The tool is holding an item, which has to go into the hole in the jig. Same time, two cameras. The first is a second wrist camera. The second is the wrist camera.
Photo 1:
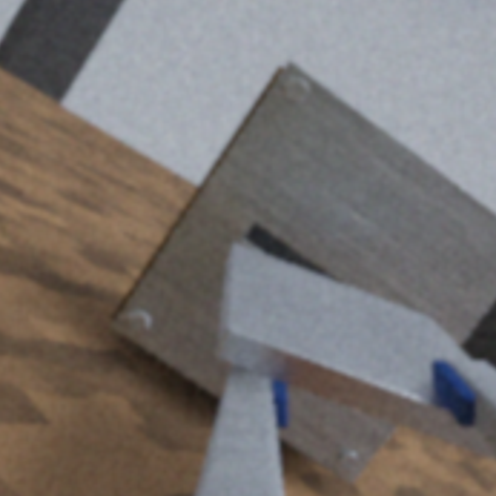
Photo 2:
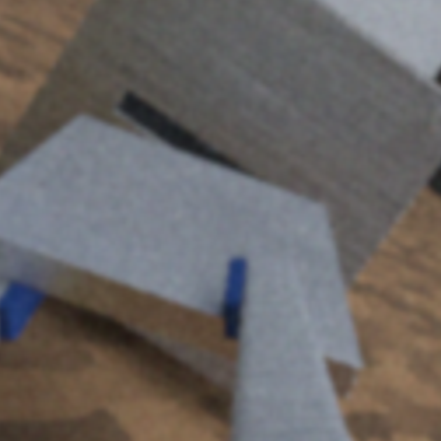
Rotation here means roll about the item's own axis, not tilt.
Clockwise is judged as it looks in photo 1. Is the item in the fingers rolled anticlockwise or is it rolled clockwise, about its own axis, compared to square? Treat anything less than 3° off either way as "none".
Clockwise
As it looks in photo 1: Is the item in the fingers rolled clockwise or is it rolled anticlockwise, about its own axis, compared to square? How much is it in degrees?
Clockwise, 21.5°
